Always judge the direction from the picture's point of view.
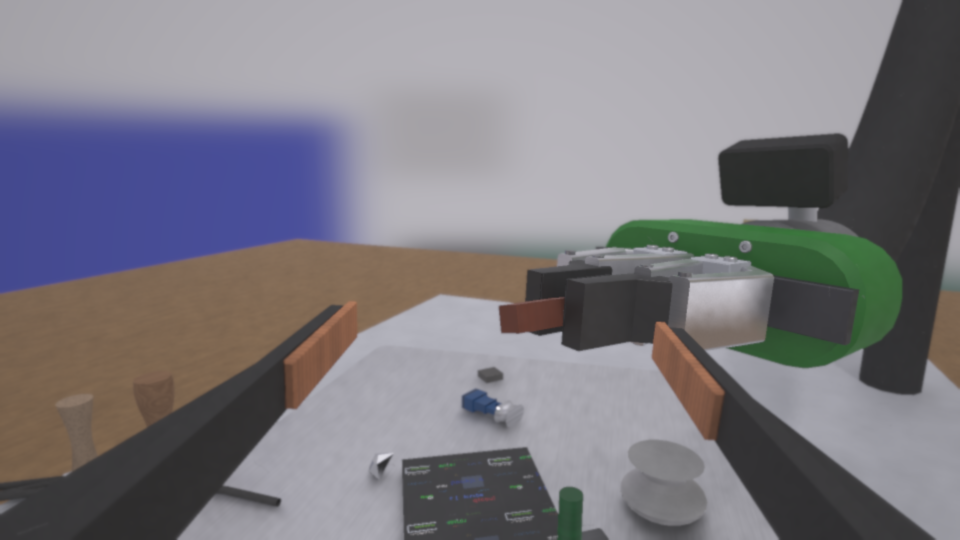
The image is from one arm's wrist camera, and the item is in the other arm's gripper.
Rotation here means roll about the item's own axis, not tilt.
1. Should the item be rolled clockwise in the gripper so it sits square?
Yes
